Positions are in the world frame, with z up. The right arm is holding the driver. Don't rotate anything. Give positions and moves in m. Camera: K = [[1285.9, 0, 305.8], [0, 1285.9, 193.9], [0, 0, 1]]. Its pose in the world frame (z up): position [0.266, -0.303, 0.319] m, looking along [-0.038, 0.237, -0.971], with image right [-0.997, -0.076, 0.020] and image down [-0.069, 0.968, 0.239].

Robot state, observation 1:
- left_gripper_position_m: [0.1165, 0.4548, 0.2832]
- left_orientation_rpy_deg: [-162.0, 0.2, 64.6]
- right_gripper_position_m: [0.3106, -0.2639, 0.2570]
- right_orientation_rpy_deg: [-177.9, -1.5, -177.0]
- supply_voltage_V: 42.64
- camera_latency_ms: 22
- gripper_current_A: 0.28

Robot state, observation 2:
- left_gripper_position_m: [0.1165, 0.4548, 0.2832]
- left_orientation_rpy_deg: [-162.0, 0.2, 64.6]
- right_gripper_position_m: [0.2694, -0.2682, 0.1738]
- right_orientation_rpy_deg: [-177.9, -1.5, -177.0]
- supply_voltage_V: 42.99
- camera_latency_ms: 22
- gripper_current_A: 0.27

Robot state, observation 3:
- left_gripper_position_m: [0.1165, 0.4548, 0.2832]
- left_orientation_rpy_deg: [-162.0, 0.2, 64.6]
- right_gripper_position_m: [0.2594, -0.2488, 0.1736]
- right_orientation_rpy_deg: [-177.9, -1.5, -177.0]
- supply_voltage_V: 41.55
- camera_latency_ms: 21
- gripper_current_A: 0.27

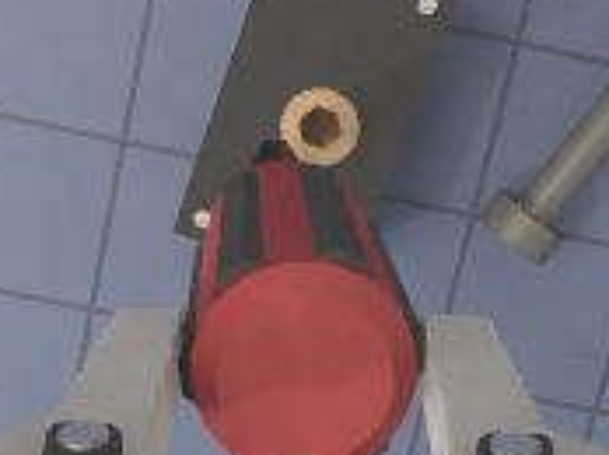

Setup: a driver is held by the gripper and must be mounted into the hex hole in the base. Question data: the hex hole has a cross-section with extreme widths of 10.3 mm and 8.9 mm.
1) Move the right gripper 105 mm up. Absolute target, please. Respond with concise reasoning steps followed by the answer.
Now at [0.2594, -0.2488, 0.1736]
Move by [0.0000, 0.0000, 0.1050]
x: 0.2594 + 0.0000 = 0.2594
y: -0.2488 + 0.0000 = -0.2488
z: 0.1736 + 0.1050 = 0.2786
Answer: [0.2594, -0.2488, 0.2786]
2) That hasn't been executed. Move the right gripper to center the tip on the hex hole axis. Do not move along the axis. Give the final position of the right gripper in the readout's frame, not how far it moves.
[0.2499, -0.2542, 0.1736]
